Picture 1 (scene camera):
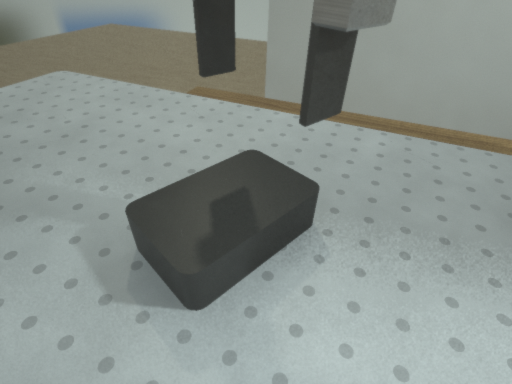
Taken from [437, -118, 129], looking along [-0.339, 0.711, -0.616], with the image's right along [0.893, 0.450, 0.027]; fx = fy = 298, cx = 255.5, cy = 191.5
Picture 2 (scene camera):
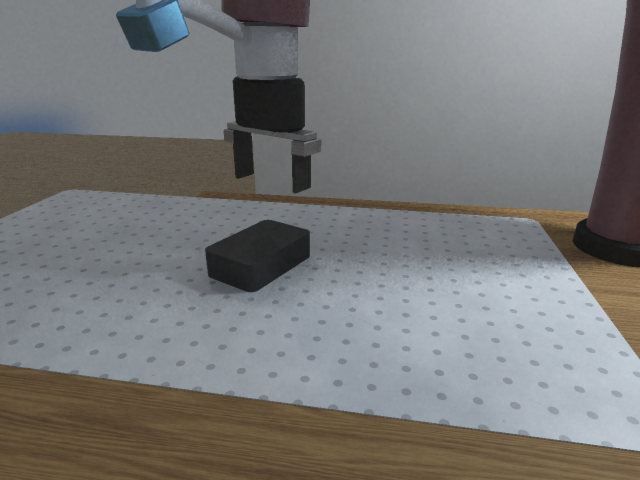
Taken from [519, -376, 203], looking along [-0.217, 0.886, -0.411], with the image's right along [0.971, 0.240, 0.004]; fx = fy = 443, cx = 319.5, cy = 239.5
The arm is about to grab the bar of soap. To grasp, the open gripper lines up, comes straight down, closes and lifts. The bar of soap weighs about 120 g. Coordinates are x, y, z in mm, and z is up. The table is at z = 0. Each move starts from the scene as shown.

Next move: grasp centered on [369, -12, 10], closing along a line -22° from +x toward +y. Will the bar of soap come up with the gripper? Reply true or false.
true

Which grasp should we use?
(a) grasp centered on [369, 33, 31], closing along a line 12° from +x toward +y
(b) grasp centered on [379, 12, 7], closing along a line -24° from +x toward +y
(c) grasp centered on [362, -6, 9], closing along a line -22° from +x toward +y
(b)

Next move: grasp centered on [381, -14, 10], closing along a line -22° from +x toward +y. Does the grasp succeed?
No

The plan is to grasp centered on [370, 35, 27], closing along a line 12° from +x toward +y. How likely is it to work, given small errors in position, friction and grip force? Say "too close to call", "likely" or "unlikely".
unlikely

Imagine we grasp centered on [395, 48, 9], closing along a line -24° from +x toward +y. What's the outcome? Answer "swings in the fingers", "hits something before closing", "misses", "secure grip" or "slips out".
misses

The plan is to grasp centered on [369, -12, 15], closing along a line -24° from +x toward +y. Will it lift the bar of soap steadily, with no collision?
Yes

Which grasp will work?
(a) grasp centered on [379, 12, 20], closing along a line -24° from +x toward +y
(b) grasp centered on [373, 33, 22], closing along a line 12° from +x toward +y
(a)
